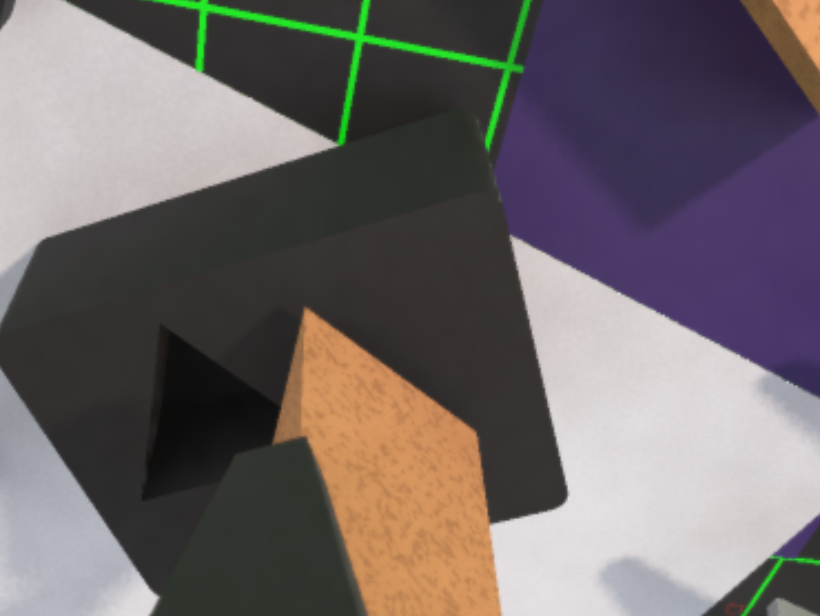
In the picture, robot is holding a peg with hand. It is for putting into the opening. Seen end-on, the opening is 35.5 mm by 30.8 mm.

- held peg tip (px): [349, 411]
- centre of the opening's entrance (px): [215, 429]
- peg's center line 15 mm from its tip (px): [350, 483]
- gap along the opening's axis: 4 mm
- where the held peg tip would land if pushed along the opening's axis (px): [348, 396]
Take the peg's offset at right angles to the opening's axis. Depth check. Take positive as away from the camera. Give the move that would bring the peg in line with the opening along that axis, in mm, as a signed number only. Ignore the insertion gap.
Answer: +8
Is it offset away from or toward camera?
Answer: Toward
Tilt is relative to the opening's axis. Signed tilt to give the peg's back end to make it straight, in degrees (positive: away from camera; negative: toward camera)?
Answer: -6°
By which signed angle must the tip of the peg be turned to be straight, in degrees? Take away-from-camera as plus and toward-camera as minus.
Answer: +6°
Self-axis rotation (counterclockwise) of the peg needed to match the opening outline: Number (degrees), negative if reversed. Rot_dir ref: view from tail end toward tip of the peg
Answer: 0
